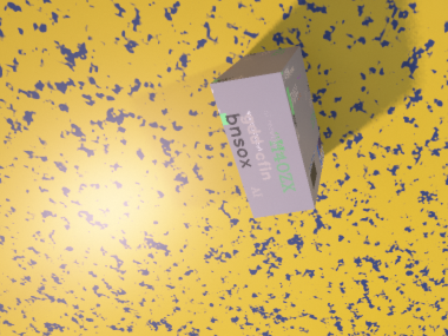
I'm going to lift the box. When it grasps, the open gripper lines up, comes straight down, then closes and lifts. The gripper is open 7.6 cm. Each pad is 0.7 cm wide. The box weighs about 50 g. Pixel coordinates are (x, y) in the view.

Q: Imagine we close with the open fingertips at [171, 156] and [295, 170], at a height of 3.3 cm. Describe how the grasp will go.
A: A finger hits the box on the way in.
